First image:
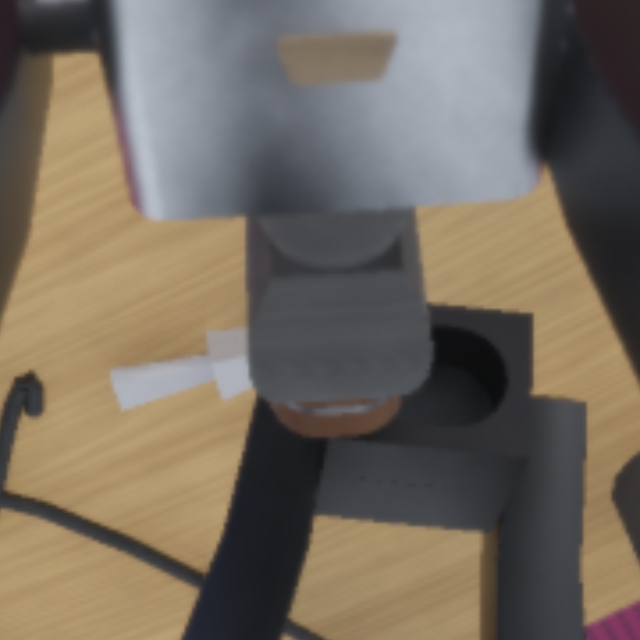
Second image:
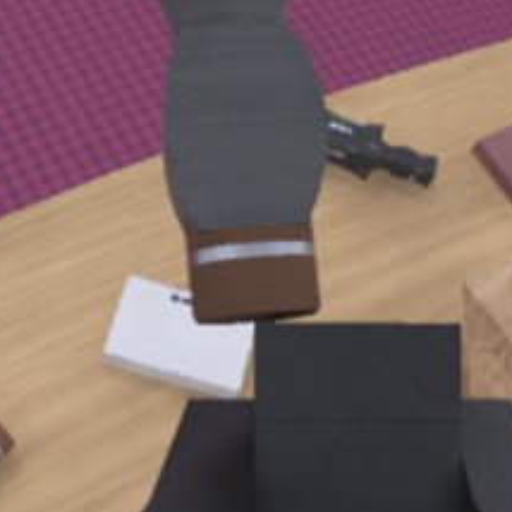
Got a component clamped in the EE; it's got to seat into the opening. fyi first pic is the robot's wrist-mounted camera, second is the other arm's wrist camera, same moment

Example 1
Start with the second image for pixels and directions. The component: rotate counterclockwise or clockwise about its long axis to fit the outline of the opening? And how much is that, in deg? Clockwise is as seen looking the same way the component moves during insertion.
Clockwise, 9°
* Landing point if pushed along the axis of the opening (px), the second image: (257, 325)
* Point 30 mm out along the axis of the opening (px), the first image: (481, 230)
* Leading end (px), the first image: (336, 395)
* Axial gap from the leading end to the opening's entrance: 0.8 mm
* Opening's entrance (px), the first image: (435, 374)
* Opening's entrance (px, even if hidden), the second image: (352, 328)
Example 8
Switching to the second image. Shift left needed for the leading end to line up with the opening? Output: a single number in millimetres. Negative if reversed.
-10.9
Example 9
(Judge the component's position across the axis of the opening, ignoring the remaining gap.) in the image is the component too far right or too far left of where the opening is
too far left
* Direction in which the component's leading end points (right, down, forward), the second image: [0.10, 1.00, 0.03]
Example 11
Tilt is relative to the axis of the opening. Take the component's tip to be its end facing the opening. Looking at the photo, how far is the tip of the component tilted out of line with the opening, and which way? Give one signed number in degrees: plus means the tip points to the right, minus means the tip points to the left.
6°
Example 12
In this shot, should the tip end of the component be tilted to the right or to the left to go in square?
It should be tilted to the left.
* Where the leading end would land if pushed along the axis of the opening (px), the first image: (335, 398)
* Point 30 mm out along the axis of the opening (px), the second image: (348, 83)
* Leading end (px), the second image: (257, 318)
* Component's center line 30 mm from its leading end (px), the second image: (232, 69)
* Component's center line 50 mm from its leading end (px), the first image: (331, 105)
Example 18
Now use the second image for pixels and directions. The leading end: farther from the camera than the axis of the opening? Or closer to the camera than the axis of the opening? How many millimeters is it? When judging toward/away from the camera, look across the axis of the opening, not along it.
Closer, 4.6 mm
